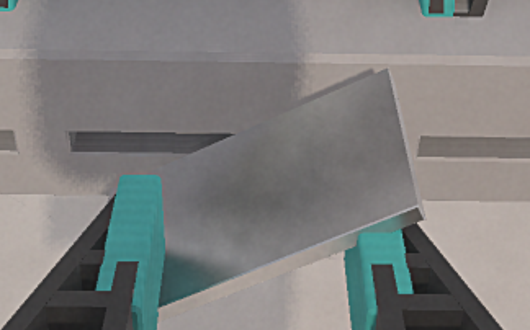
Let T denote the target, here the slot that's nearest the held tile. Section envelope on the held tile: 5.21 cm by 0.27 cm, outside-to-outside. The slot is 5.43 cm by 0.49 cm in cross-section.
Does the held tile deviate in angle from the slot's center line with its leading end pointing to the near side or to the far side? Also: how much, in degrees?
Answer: Far side, 5°

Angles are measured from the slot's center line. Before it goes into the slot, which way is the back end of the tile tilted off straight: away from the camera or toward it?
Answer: The back end is tilted 5° toward the camera.

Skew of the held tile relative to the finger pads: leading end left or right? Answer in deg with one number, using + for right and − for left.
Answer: 0

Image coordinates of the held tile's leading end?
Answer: x=246, y=136

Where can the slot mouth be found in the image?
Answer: x=216, y=145

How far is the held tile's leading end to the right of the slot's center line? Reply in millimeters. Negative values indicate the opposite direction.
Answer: 5

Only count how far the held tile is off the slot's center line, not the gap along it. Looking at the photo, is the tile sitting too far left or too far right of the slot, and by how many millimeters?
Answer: Too far right, 5 mm

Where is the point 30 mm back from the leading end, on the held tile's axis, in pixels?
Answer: x=243, y=254

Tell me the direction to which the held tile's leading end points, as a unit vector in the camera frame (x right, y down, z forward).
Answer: [0.01, -0.57, 0.82]

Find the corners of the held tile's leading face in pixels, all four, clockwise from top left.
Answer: x=110, y=188, x=387, y=67, x=394, y=80, x=118, y=199

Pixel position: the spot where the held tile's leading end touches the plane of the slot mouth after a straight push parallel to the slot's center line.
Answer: x=248, y=94

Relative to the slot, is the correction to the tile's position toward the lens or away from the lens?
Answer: Away from the lens

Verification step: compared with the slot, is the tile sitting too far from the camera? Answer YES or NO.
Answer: NO

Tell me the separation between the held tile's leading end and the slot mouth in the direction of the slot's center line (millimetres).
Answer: 12 mm

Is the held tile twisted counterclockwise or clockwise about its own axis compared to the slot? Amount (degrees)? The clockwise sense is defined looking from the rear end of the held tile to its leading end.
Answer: Counterclockwise, 28°

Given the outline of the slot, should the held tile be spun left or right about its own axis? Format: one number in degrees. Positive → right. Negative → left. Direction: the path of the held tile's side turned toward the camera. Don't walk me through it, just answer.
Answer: 28

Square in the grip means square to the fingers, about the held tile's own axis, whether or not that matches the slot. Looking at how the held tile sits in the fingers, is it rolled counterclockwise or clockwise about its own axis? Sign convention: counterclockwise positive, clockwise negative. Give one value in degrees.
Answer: 28

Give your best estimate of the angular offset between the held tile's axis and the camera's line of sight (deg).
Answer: 34°
